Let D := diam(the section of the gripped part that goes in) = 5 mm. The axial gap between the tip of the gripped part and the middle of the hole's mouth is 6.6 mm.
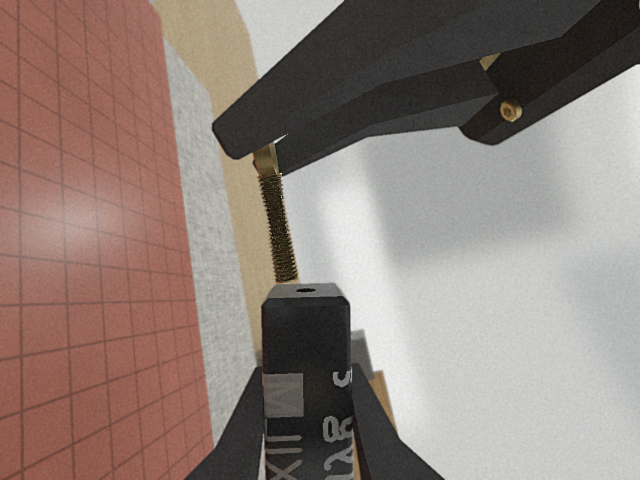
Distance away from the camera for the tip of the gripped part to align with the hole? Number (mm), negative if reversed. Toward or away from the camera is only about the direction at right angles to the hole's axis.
23.4
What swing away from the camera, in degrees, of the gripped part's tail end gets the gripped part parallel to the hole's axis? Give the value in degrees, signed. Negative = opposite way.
3
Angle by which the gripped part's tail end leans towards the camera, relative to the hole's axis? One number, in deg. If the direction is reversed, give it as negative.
3
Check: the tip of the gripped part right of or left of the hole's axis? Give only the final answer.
left
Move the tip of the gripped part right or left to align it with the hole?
right
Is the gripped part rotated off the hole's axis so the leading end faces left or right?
right
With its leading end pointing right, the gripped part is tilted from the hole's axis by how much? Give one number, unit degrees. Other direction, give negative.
8
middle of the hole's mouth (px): (305, 290)
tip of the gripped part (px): (287, 280)
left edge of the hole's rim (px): (295, 290)
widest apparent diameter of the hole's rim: 20 px
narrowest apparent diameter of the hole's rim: 4 px
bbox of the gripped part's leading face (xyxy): [275, 277, 299, 283]
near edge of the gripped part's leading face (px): (287, 282)
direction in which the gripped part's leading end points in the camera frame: [0.16, 0.98, 0.09]
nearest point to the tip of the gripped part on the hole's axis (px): (305, 266)
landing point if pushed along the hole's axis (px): (288, 313)
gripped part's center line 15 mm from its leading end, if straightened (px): (285, 204)
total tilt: 9°
